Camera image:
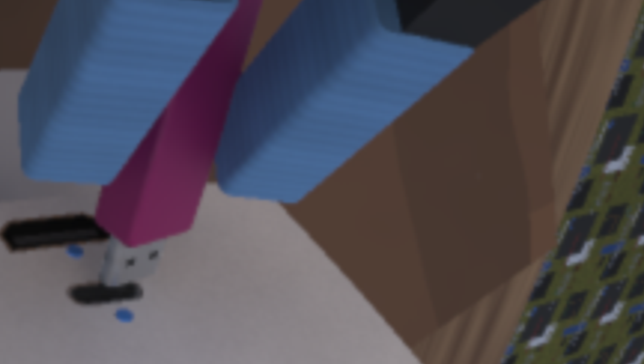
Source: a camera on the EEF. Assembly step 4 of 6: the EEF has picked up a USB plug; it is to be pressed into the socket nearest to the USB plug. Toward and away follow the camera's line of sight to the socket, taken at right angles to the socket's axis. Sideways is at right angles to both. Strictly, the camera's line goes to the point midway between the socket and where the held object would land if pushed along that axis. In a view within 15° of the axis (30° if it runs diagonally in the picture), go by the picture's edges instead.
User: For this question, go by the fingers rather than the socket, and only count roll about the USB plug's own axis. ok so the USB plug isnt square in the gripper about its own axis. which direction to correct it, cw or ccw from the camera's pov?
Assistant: cw
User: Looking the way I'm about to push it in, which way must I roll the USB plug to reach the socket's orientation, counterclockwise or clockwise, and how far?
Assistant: Clockwise, 12.8°.
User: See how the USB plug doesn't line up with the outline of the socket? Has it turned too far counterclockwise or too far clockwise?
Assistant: counterclockwise
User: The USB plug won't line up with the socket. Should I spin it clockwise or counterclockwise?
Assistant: Spin it 12.8° clockwise.
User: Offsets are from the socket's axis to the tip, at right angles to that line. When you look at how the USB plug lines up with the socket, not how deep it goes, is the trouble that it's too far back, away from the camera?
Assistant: Yes
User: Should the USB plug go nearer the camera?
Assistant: Yes
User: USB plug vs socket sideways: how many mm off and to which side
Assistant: 2 mm, right
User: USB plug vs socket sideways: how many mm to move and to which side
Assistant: 2 mm, left
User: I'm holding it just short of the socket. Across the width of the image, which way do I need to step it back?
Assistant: To the left.
